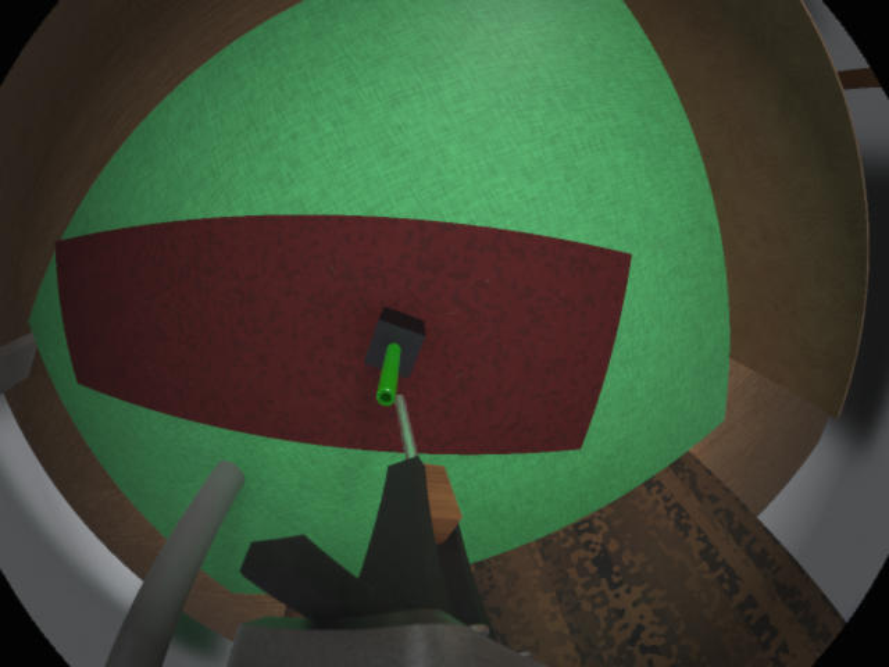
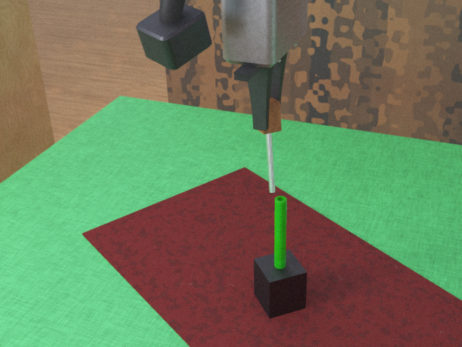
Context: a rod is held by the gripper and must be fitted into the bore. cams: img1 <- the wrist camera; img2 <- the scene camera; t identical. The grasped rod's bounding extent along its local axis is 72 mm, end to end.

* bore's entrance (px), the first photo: (385, 397)
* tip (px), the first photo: (399, 398)
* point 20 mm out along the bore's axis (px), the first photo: (382, 421)
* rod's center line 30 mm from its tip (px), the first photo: (408, 440)
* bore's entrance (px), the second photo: (280, 198)
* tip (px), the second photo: (272, 191)
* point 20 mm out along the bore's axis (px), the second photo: (281, 176)
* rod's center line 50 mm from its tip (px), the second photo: (268, 129)
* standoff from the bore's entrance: 4.2 mm
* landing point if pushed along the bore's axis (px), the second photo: (272, 196)
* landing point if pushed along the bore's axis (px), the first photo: (399, 393)
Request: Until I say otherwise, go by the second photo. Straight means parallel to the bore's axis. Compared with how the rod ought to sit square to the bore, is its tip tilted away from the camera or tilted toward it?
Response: Toward it
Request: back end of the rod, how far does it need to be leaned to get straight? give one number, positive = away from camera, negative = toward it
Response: -8°
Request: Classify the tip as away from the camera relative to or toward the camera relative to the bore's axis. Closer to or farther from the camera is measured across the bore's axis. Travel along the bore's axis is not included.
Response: away
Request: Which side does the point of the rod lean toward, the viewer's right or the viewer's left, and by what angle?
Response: The viewer's right, 4°
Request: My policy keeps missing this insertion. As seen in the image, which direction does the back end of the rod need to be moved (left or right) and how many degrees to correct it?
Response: Right, 4 degrees
